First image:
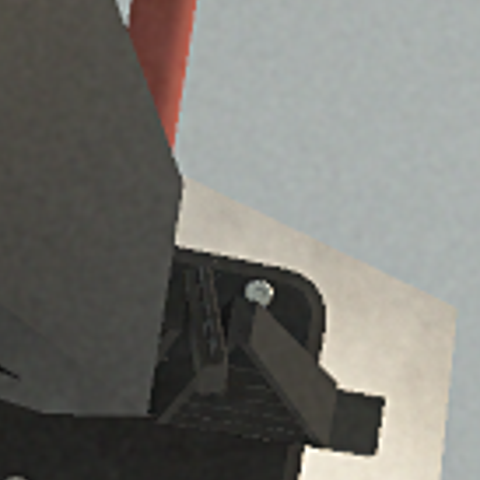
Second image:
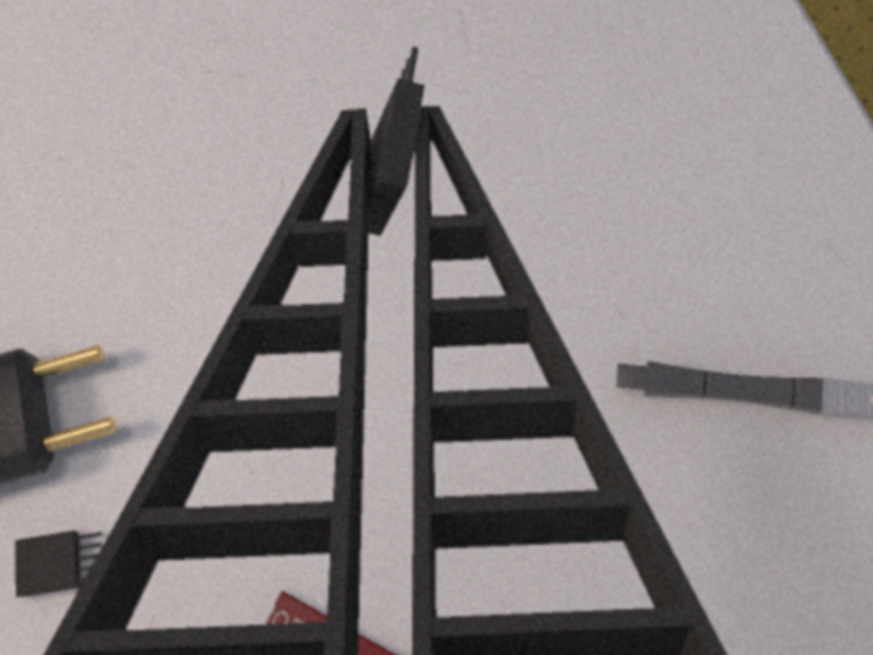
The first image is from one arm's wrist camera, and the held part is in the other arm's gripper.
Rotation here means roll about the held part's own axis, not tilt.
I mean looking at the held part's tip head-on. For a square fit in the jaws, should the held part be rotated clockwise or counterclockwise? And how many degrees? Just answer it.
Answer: clockwise, 19 degrees
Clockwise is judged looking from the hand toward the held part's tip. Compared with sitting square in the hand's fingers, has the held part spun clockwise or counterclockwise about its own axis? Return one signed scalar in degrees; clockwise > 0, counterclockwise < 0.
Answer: 19
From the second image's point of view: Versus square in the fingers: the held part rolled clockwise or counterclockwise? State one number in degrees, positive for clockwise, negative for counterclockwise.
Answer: 19
